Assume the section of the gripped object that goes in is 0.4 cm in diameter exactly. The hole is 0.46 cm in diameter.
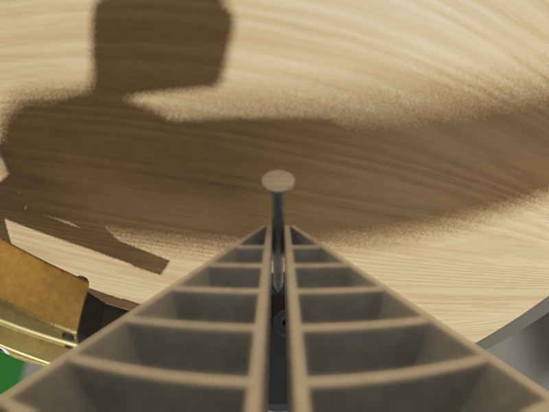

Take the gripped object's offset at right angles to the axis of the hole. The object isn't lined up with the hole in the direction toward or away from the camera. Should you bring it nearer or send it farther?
Nearer

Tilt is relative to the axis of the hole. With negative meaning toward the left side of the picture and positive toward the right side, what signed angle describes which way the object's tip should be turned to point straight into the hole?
+9°

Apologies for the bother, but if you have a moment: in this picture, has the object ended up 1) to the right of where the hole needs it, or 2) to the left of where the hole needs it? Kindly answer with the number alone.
1
